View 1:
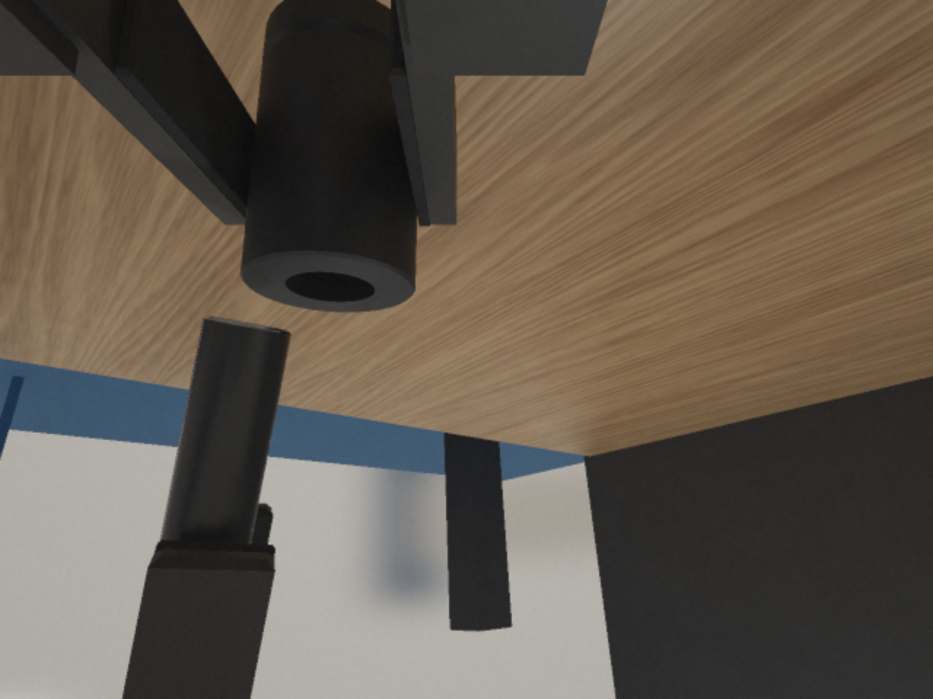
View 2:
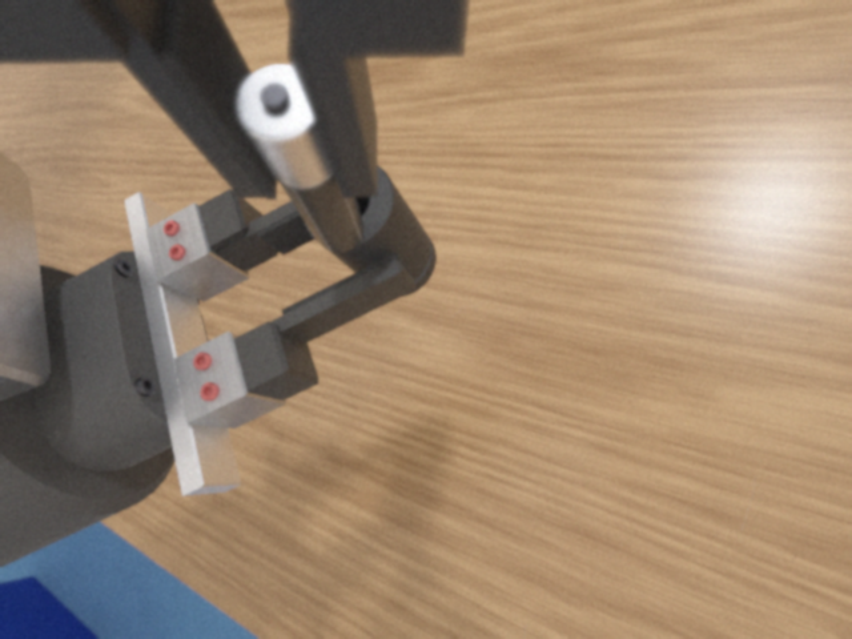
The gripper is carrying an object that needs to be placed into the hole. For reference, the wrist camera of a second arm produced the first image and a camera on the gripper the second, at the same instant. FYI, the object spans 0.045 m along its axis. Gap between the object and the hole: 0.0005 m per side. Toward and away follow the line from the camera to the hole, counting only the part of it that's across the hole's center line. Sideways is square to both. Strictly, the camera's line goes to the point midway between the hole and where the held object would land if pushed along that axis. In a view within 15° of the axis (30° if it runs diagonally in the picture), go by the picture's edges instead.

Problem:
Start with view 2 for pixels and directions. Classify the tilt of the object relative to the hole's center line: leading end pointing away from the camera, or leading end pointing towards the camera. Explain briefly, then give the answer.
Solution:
If it were straight, the object would be seen about 37° from end-on
It's seen about 23° from end-on
Its rear end leans 37 - 23 = 14° towards the camera, so its leading end points away from the camera
Answer: away
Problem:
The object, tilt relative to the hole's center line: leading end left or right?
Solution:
left
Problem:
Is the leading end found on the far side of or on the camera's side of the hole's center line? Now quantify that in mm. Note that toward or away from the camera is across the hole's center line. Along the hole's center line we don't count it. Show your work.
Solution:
View 2: leading end at x=339, y=229, hole at x=346, y=202
View 1: leading end at x=249, y=323, hole at x=330, y=288
Let g be the gap along the axis, d the offset away from view 2's camera, and s the offset to the right in view 2
s ≈ -5.3 mm
In view 2 it looks -3.1 mm out along the axis: 0.62 g + 0.79 d + 0.03 s = -3.1
In view 1 it looks 5.3 mm out along the axis: 0.94 g - 0.18 d + 0.28 s = 5.3
Solving: g = 5.7 mm, d = -8.2 mm
Answer: camera's side, 8.2 mm
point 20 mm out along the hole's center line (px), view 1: x=321, y=440
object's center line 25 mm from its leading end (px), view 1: x=211, y=518
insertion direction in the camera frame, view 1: [0.00, -0.97, 0.23]
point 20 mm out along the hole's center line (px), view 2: x=301, y=151
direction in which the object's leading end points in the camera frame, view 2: [0.00, 0.18, 0.98]
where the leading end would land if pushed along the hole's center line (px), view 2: x=350, y=240
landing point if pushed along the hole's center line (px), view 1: x=253, y=281
